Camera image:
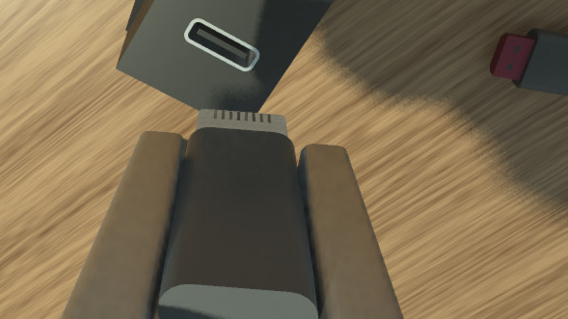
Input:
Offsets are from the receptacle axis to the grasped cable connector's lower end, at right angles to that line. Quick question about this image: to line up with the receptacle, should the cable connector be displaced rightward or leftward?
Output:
It should be displaced leftward.
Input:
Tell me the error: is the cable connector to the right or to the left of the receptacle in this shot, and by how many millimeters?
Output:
To the right, 2.6 millimeters
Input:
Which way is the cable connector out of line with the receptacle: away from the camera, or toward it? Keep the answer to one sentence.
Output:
It is out of line away from the camera.
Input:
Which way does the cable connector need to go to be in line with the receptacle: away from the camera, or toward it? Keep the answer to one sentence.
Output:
It needs to go toward the camera.
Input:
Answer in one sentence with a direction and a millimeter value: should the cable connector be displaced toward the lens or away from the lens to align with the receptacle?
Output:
It should be displaced 2.2 mm toward the lens.
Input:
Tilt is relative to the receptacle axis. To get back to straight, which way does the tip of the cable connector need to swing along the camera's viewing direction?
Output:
Toward the camera
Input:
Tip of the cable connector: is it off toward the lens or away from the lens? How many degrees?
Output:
Away from the lens, 4°
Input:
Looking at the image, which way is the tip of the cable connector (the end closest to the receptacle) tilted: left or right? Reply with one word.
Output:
right
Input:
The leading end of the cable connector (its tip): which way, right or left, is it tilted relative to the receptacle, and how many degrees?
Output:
Right, 3°
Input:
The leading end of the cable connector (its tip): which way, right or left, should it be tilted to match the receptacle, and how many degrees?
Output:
Left, 3°
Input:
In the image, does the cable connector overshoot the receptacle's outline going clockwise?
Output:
No.
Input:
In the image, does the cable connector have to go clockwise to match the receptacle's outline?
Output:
Yes.
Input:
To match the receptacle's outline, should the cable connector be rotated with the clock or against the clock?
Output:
with
